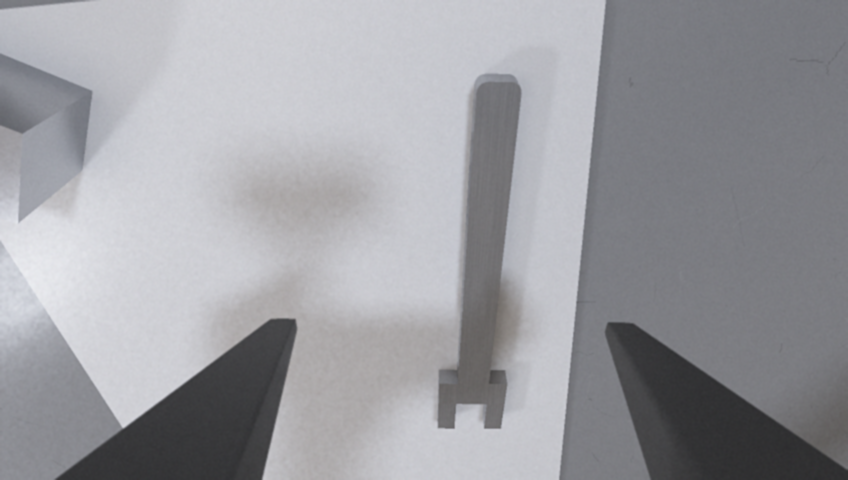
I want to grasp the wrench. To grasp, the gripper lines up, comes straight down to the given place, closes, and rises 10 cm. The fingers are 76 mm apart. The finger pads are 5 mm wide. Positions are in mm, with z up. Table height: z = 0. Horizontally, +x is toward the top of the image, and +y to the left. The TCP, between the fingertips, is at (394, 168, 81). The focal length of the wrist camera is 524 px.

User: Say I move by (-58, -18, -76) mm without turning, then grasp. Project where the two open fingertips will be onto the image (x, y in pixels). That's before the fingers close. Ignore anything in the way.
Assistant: (393, 300) and (570, 302)

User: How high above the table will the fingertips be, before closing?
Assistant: 5 mm

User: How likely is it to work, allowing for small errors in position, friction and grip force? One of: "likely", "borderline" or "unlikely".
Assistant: likely

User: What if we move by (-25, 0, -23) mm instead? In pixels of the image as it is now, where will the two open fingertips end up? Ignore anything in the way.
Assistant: (323, 331) and (568, 334)

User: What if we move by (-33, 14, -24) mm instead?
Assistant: (282, 347) and (520, 350)
